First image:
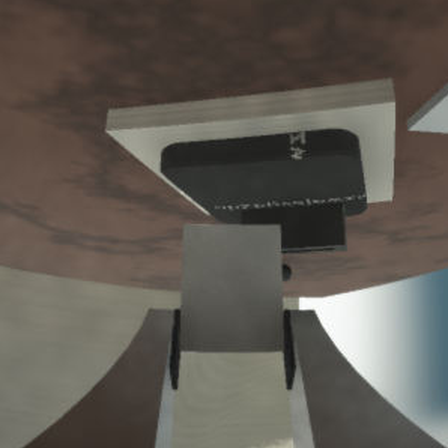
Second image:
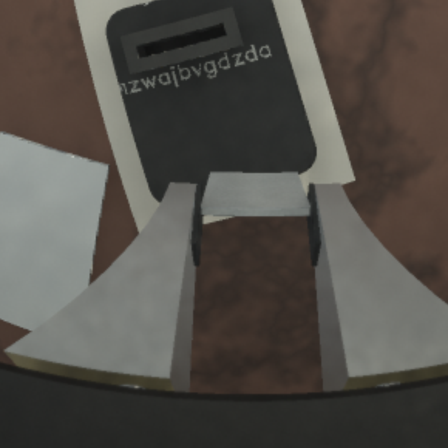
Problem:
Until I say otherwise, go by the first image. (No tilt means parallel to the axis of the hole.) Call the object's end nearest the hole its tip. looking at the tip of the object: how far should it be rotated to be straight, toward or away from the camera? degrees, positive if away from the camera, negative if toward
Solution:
-2°
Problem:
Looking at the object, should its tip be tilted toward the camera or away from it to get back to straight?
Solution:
toward
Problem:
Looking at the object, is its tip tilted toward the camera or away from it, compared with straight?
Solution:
away
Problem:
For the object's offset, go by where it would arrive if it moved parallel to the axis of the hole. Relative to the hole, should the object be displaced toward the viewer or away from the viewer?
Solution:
Away from the viewer
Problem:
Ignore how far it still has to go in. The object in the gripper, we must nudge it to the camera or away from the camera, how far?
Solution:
Away from the camera, 39 mm.
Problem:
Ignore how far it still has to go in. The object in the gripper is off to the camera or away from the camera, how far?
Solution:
To the camera, 39 mm.
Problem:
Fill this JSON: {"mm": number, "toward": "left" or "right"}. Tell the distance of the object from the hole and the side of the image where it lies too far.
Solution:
{"mm": 18, "toward": "left"}
